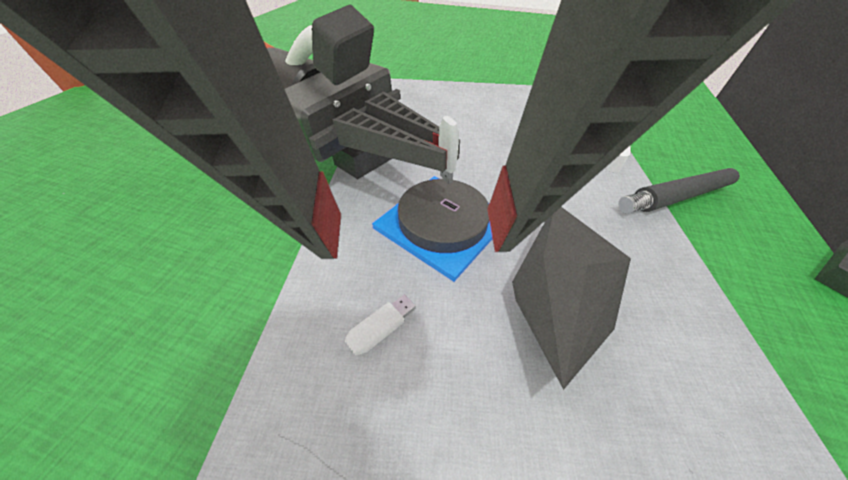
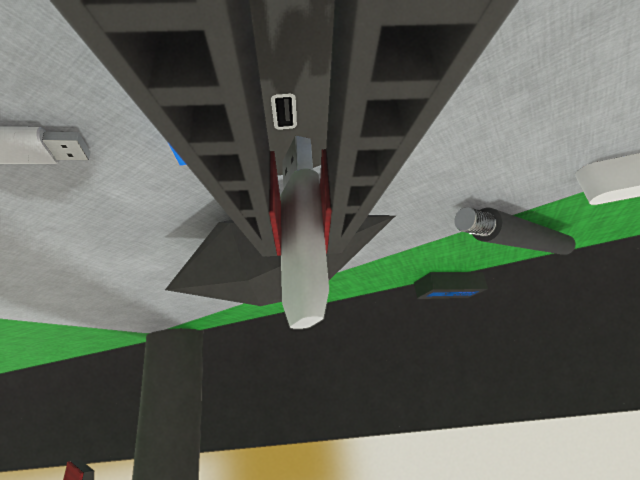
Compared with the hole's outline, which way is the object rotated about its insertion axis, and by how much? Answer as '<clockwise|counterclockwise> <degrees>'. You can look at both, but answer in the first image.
clockwise 21

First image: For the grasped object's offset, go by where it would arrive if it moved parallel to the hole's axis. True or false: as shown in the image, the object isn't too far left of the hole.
False

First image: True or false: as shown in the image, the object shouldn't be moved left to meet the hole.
True

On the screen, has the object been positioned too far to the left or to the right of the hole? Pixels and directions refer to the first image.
It has been positioned too far to the left.

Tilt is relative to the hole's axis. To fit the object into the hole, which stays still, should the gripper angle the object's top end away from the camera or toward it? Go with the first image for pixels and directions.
Angle the top end 3 degrees away from the camera.

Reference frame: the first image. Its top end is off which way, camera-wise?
Toward the camera.

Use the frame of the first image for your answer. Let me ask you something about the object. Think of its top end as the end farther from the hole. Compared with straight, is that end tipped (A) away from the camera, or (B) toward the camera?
B

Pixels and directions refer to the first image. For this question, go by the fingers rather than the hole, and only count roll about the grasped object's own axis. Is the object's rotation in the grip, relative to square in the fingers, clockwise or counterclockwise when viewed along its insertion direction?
Clockwise

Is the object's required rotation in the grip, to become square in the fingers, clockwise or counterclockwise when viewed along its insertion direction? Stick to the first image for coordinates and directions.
Counterclockwise

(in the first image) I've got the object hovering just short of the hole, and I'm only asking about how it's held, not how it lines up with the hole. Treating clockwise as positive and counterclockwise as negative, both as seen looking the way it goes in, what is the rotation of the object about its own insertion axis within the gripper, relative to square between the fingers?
21°

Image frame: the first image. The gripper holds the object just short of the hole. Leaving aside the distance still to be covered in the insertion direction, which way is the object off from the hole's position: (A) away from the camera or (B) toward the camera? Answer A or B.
A
